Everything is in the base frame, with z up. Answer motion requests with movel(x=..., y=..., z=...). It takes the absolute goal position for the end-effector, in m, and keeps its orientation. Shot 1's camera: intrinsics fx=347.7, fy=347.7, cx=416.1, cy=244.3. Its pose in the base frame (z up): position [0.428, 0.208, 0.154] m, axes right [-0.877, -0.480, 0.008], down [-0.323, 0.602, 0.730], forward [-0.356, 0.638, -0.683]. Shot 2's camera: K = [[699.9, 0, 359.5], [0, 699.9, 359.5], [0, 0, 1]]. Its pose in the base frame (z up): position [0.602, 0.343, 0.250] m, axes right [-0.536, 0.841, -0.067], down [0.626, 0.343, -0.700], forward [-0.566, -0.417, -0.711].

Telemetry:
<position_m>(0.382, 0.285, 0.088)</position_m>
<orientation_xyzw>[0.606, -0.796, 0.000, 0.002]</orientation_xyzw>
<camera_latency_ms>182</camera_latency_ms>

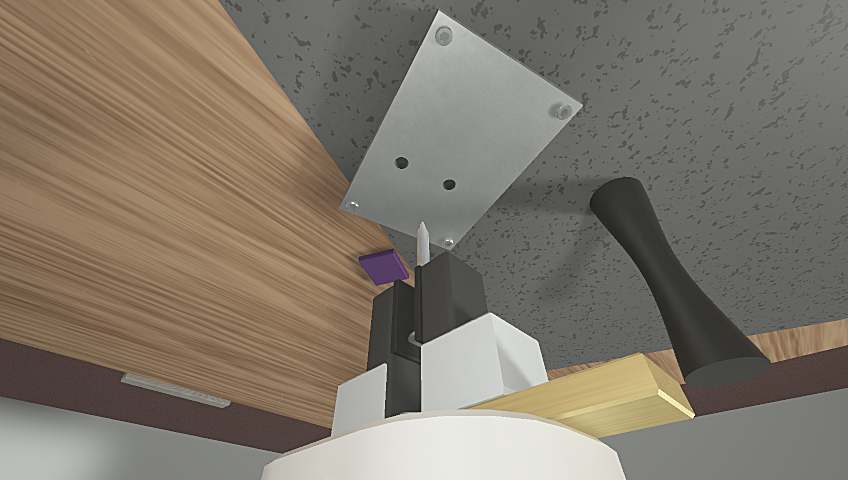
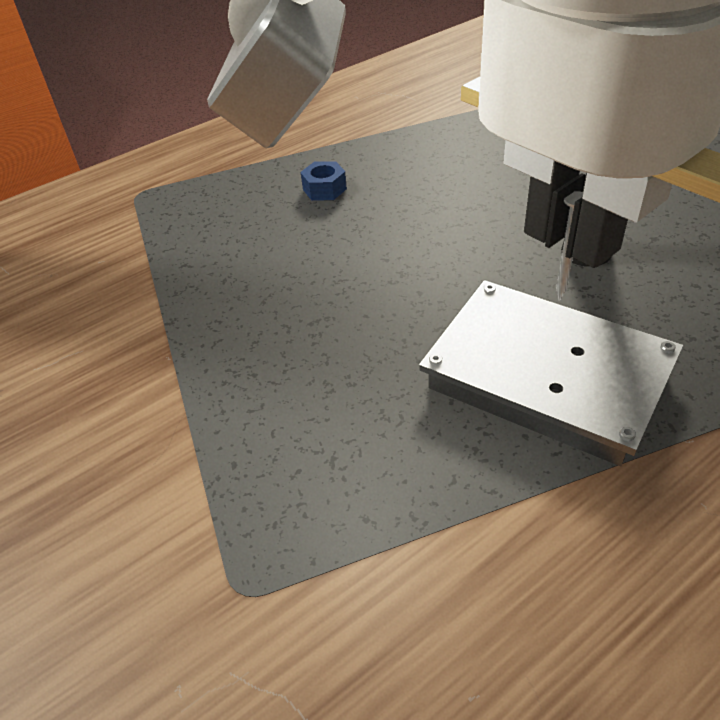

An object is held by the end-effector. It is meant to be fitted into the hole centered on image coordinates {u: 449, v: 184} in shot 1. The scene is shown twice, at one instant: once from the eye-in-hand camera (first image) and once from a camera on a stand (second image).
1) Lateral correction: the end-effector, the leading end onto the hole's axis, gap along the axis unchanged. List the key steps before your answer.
Now at (0.382, 0.285, 0.088)
Move by (-0.020, 0.007, 0.000)
x: 0.382 - 0.020 = 0.362
y: 0.285 + 0.007 = 0.292
z: 0.088 + 0.000 = 0.088
Final answer: movel(x=0.362, y=0.292, z=0.088)
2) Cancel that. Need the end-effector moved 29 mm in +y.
movel(x=0.382, y=0.314, z=0.088)
